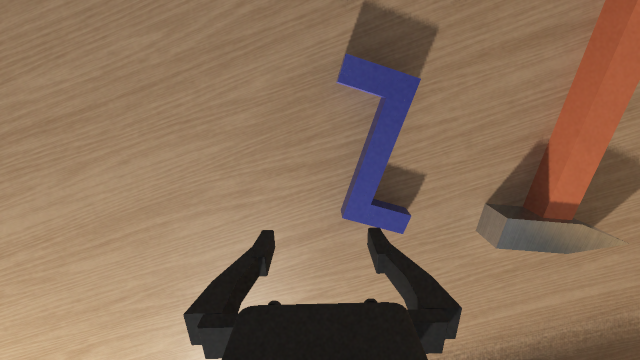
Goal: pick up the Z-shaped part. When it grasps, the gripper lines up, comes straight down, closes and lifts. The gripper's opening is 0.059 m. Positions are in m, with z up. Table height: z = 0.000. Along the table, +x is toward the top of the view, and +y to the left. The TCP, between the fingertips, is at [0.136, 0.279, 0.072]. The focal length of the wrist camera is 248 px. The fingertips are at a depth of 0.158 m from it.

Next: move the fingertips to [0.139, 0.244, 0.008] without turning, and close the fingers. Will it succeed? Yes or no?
Yes

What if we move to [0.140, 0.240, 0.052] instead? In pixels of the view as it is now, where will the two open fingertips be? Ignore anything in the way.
[333, 218] and [416, 216]

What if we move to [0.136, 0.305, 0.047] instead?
[243, 220] and [324, 218]
